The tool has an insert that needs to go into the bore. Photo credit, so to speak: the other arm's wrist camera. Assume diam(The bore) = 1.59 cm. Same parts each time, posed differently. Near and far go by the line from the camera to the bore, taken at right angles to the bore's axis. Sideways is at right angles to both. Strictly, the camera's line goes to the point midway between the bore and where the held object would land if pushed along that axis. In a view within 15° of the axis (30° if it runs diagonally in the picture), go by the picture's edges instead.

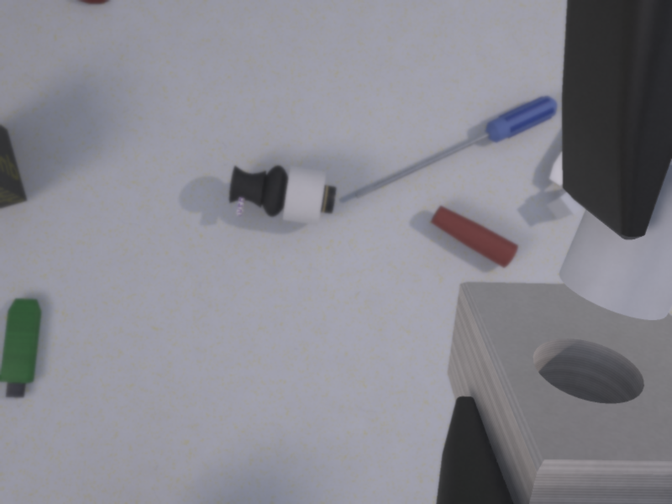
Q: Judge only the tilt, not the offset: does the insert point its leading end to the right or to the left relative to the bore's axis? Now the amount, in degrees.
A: 8° left
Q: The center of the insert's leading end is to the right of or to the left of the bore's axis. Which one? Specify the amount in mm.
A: 0 mm

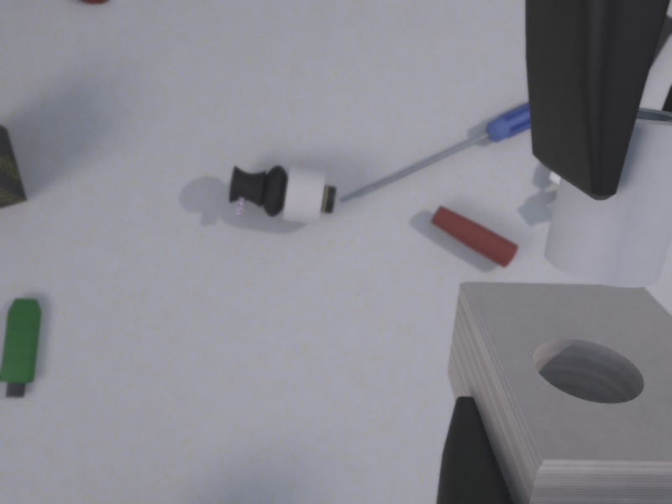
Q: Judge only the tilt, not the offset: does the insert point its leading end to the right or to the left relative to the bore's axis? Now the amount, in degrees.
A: 0°
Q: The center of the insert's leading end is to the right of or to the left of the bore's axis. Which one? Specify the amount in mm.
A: 2 mm left

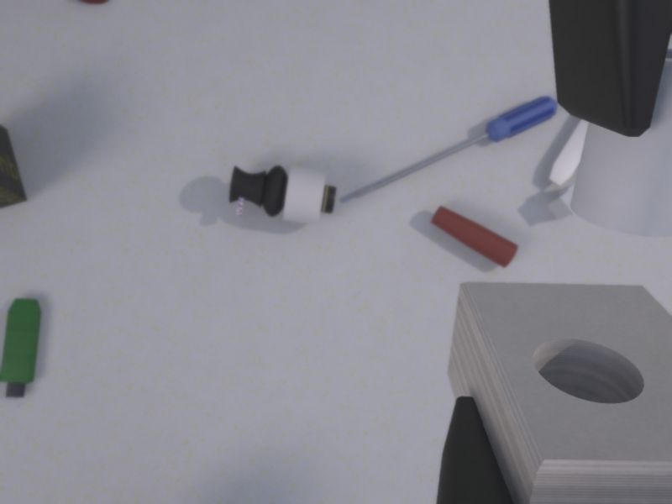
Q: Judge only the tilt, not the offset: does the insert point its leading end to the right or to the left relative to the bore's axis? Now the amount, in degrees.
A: 0°
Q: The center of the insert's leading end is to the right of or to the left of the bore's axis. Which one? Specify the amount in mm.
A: 0 mm

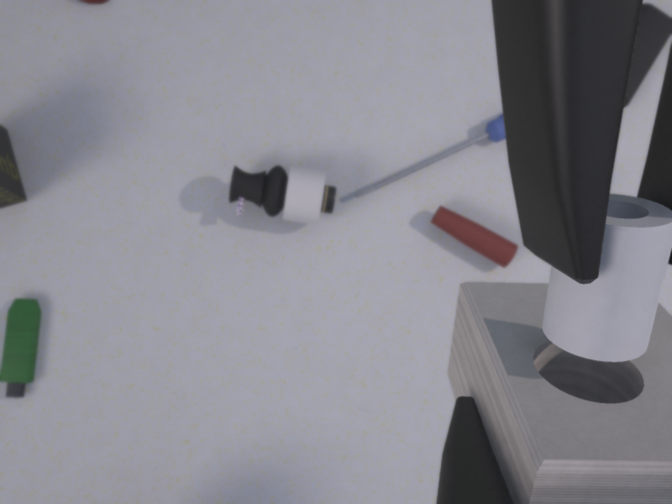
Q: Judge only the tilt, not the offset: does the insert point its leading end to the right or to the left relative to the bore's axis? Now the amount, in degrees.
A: 3° right
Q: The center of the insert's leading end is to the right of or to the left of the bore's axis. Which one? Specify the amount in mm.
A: 0 mm

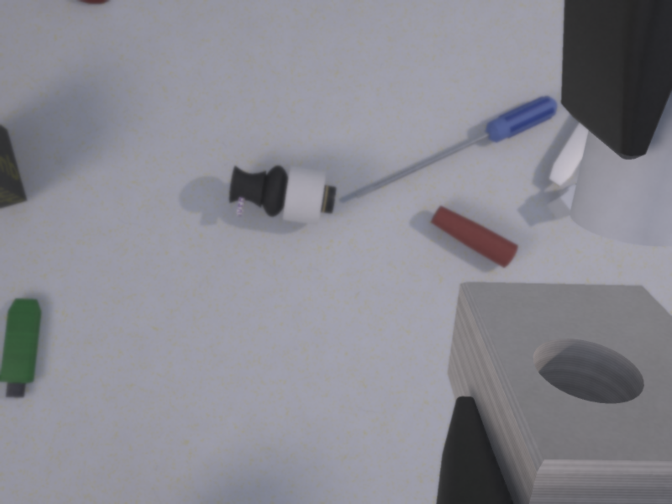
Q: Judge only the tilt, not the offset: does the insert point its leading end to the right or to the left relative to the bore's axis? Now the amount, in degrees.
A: 0°
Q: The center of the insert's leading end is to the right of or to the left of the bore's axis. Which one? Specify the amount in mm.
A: 0 mm
